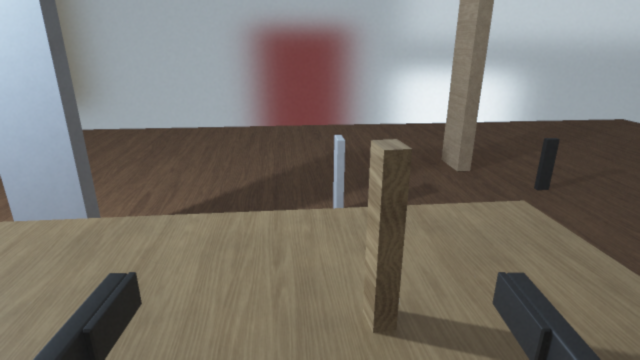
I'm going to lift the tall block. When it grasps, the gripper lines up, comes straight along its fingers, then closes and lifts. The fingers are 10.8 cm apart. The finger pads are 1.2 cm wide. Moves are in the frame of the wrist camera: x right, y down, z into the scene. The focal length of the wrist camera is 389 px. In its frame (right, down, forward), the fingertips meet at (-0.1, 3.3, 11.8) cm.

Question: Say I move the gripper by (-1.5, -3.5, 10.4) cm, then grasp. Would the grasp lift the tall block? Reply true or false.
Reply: false

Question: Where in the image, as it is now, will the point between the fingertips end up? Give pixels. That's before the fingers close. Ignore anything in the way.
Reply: (291, 176)

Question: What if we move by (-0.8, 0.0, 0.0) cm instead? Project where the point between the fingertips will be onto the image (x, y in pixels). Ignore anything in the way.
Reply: (290, 287)

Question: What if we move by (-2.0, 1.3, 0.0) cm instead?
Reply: (250, 329)

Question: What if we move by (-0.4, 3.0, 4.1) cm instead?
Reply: (308, 334)

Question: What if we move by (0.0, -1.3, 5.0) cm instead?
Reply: (318, 226)

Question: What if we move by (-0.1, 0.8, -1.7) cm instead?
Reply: (313, 336)

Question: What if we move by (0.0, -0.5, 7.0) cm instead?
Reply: (318, 237)
